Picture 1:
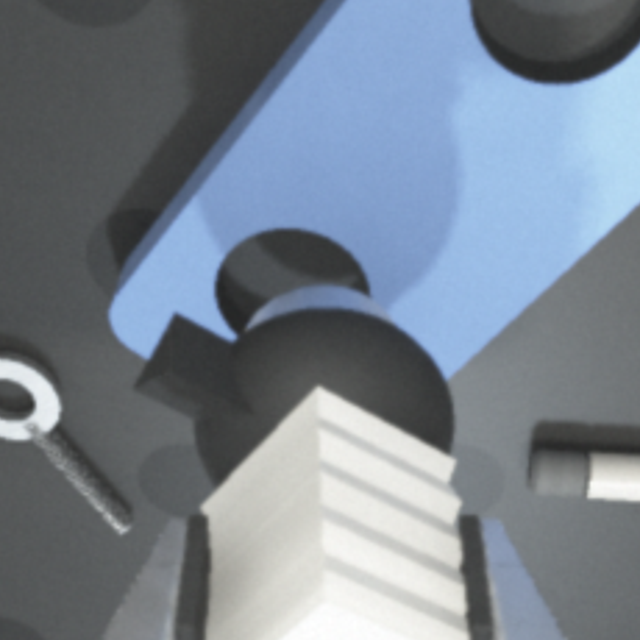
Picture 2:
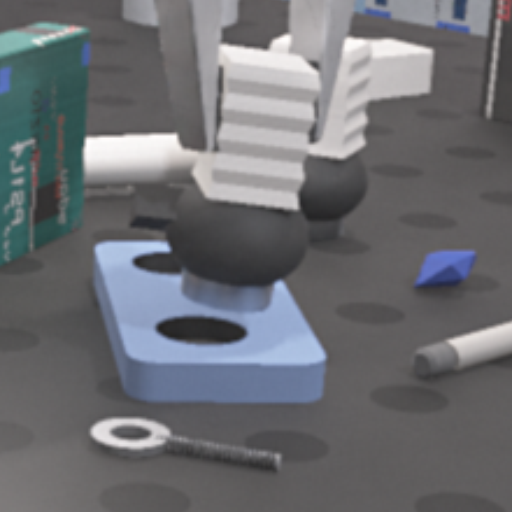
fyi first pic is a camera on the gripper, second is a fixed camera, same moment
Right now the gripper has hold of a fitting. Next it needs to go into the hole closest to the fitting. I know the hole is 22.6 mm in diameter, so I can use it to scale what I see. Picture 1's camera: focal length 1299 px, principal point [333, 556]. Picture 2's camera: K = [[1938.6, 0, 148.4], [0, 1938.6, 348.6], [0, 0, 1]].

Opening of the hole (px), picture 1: [292, 296]
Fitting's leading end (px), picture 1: [321, 345]
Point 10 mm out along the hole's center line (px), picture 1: [286, 338]
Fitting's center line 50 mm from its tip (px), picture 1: [331, 628]
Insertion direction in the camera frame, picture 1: [0.07, -0.73, 0.68]
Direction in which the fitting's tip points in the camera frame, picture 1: [-0.03, -0.76, 0.65]
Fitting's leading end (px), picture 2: [225, 298]
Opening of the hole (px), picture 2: [201, 330]
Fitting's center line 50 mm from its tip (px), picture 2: [260, 94]
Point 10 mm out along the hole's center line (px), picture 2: [203, 290]
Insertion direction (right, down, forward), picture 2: [-0.05, 0.94, 0.33]
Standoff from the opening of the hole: 8 mm
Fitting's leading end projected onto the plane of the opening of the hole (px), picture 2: [223, 329]
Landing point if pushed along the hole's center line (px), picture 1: [325, 312]
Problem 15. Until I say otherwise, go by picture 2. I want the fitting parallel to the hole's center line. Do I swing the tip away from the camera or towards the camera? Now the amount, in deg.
Away, 2°
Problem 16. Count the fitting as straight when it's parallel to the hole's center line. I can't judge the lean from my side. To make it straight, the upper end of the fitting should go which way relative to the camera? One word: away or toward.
toward
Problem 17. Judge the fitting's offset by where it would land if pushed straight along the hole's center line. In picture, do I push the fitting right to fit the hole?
No
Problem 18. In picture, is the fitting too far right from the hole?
Yes
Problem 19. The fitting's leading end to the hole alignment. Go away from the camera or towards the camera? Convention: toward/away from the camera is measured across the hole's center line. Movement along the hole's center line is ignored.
Towards
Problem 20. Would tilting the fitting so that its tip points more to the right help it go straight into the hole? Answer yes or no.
yes
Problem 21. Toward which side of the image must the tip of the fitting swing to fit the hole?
Right
